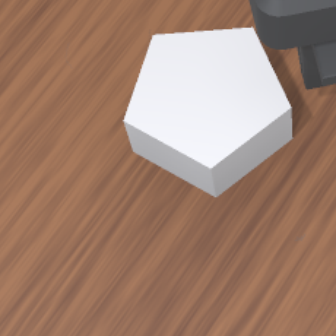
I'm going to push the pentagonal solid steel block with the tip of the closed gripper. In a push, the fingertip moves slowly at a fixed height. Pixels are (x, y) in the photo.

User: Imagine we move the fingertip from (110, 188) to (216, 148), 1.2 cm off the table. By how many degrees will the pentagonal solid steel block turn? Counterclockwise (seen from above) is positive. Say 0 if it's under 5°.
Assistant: 27
